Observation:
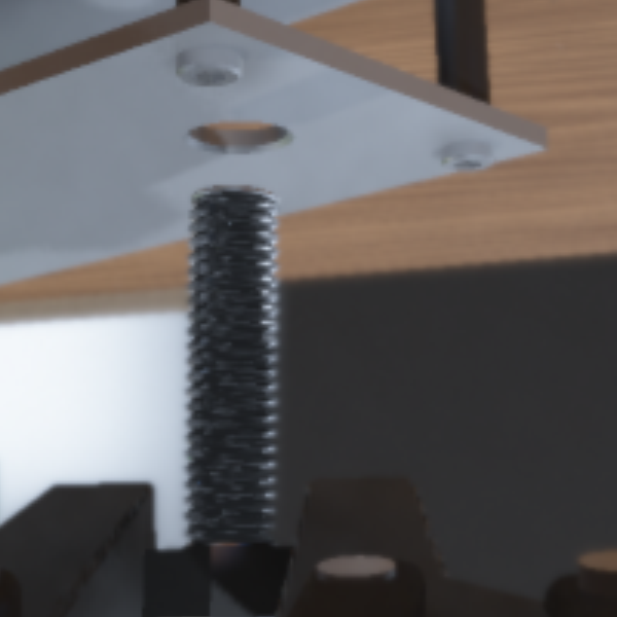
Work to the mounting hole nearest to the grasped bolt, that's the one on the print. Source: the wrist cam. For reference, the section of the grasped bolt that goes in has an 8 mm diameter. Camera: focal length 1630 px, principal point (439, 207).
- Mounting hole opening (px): (239, 138)
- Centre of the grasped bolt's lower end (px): (234, 196)
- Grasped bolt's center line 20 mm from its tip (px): (230, 426)
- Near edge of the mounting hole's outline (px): (239, 123)
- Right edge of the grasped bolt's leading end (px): (278, 197)
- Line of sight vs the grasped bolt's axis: 73.4 deg
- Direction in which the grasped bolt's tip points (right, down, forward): [-0.02, -0.96, 0.28]
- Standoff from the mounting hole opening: 6.2 mm
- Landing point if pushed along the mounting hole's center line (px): (233, 128)
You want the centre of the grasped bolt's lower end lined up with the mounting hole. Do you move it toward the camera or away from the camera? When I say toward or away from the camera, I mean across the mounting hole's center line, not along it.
Away
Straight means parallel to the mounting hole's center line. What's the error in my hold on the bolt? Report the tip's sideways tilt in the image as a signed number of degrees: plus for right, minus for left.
1.6°
